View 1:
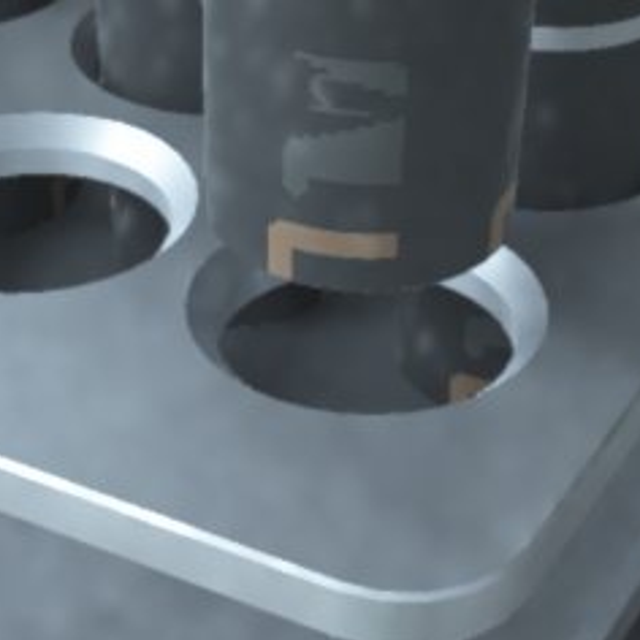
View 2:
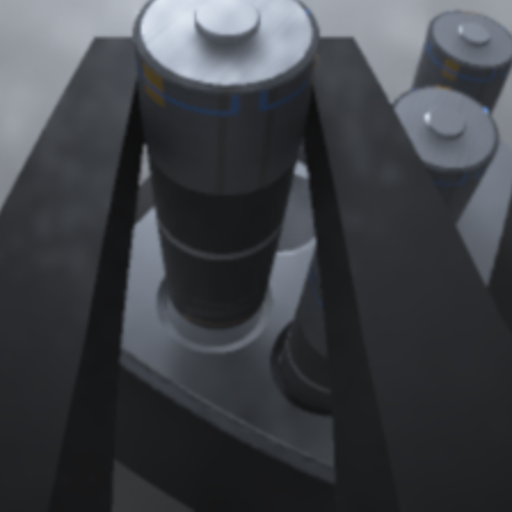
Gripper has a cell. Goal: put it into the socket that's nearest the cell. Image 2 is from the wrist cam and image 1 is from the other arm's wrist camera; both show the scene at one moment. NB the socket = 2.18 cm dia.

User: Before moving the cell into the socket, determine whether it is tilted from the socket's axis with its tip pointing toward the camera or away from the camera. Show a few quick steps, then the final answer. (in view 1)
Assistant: If it were straight, the cell would be seen about 59° from end-on
It's seen about 60° from end-on
Its tail end leans 60 - 59 = 1° away from the camera, so its tip points toward the camera
Answer: Toward
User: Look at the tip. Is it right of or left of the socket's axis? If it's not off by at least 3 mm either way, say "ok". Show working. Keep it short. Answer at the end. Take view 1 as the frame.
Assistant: Tip at [359, 213], socket at [366, 304]
Gap along the axis ≈ 7.0 mm
Pushed straight in, it lands at [357, 299]
Its miss has a component of 9.2 px left
Scale that way ≈ 14.06 px/mm
Offset = 9.2 / 14.06 = 0.7 mm
Answer: ok
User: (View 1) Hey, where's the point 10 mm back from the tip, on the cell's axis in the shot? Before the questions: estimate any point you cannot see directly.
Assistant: [365, 77]
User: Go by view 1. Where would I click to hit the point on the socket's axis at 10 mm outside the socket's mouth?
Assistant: [369, 179]
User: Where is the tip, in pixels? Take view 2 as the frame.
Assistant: [217, 285]
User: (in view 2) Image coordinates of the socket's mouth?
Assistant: [214, 300]
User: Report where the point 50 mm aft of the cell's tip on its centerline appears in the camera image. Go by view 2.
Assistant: [222, 140]
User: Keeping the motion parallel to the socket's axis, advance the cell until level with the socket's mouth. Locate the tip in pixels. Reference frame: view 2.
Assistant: [217, 297]
